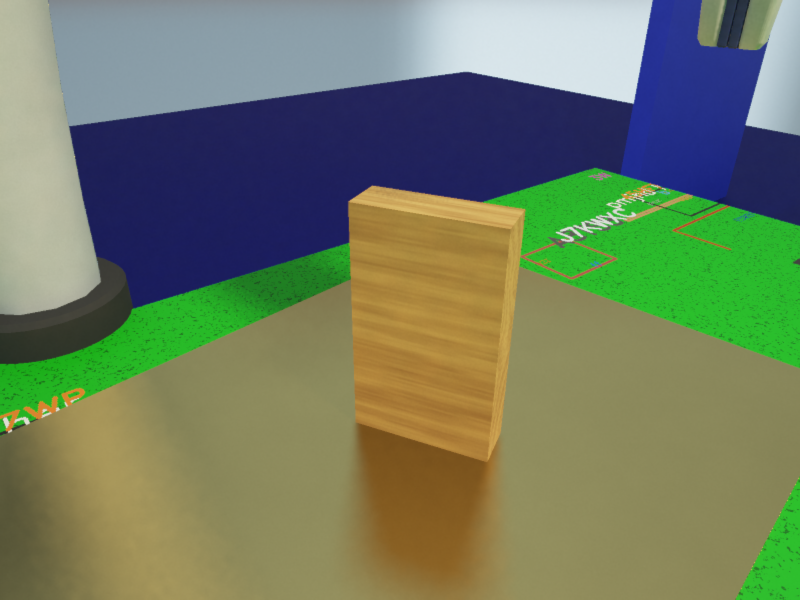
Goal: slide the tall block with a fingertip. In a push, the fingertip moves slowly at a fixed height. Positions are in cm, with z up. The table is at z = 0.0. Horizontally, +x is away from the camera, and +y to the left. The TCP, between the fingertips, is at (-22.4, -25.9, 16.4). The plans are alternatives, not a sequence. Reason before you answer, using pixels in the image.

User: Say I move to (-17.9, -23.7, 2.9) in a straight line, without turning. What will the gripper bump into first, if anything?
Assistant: Path of the gripper's tip: (729, 46) to (547, 367)
Height above the table: 16.4 cm to 2.9 cm
Nothing is in the way.
Answer: Nothing

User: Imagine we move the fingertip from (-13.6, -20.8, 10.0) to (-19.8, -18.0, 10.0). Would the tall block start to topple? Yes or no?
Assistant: Center of mass: (431, 327)
Path: (479, 175) to (421, 230)
The push is 10.0 cm up, and the edge of the base is 1.0 cm past the center of mass.
Tipping takes table friction over about 0.1, and most tables have more.
Answer: Yes
